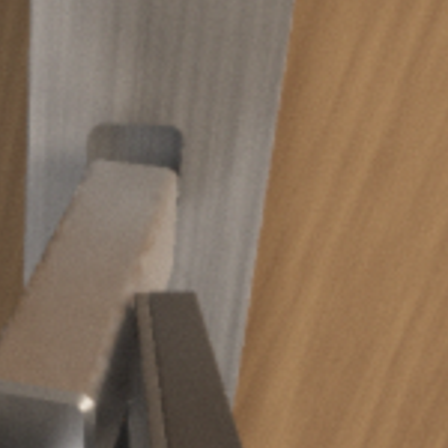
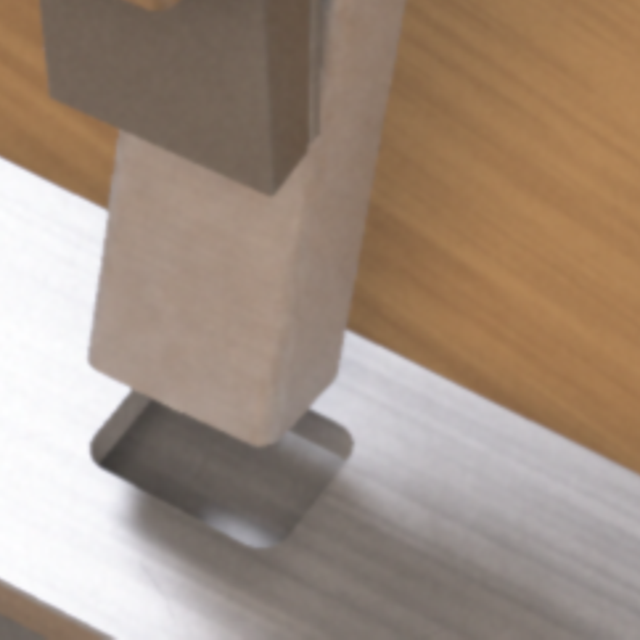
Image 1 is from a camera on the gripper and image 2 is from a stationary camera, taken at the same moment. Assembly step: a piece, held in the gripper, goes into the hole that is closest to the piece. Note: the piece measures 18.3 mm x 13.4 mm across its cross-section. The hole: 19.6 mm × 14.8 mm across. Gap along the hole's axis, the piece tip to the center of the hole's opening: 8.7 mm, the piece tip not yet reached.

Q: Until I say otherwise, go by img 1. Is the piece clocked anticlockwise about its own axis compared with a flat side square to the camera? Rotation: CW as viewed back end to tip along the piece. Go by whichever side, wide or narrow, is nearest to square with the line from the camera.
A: yes

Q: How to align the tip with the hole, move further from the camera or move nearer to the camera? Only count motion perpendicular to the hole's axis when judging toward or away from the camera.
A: nearer

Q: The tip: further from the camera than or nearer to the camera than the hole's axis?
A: further

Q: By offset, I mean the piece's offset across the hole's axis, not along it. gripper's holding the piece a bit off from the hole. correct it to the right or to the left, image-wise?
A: to the right

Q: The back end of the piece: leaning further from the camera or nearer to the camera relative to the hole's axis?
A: nearer

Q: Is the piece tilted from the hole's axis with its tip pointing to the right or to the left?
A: right

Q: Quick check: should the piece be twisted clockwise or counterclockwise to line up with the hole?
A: clockwise

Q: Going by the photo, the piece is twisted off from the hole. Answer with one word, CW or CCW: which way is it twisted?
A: CCW

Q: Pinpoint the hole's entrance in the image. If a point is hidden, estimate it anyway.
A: [132, 181]

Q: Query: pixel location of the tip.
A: [131, 215]

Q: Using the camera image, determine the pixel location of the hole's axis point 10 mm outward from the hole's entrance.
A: [136, 213]

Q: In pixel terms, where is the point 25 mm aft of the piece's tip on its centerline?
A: [94, 306]

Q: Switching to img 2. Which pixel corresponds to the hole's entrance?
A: [221, 446]

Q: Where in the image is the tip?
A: [211, 374]

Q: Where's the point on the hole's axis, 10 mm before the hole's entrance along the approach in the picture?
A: [220, 374]

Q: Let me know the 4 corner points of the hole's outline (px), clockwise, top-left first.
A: [172, 339], [365, 436], [272, 557], [75, 456]

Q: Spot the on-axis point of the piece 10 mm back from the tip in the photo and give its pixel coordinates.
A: [226, 281]

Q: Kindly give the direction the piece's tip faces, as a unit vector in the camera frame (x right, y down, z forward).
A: [-0.18, 0.82, 0.55]

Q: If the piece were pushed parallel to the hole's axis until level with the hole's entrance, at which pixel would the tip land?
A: [211, 436]

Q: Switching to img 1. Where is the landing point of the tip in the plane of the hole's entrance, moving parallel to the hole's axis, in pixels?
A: [128, 188]

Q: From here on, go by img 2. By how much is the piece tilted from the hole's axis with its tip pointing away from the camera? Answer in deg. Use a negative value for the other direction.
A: -12

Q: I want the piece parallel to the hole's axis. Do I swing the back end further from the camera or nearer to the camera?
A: nearer
